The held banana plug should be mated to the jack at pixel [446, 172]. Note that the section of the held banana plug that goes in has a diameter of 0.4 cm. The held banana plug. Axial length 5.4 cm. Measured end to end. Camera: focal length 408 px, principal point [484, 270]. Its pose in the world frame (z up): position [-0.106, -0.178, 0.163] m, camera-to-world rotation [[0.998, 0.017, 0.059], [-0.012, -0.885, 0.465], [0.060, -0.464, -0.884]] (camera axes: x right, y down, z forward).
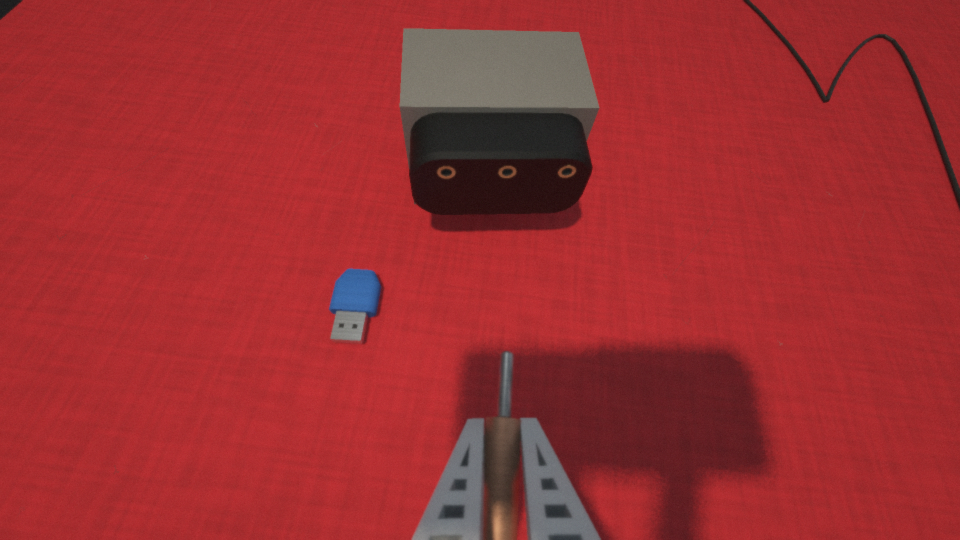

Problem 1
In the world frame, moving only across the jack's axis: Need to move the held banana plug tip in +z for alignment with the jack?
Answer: No

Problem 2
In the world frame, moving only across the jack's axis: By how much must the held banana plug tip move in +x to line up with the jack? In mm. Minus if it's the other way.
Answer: -16.1

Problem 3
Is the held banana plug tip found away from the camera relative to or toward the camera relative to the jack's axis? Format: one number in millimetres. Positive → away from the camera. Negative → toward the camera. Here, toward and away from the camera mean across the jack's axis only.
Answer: -1.7

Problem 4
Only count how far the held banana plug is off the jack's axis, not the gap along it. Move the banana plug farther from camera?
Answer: Yes

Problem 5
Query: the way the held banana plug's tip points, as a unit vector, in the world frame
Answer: [0.09, 0.99, 0.06]

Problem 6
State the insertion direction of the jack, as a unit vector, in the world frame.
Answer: [-0.05, 1.00, 0.00]

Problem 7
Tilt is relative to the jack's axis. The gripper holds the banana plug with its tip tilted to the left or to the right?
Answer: The tip is tilted to the right.

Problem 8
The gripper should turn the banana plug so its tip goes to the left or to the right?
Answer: So the tip goes to the left.

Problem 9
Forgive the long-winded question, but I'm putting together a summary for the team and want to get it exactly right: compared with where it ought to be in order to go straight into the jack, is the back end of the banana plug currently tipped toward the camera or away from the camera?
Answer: Away

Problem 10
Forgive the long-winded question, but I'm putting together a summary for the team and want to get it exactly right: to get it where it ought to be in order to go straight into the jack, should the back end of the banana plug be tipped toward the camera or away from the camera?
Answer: Toward
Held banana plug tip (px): [507, 352]
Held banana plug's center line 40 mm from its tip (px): [498, 514]
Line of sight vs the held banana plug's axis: 77°
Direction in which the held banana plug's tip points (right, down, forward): [0.08, -0.91, 0.41]
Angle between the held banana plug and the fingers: 41°

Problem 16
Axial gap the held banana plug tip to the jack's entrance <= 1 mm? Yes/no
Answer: No
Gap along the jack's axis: 68.7 mm
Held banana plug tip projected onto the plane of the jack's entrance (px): [490, 167]
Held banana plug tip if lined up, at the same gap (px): [450, 357]
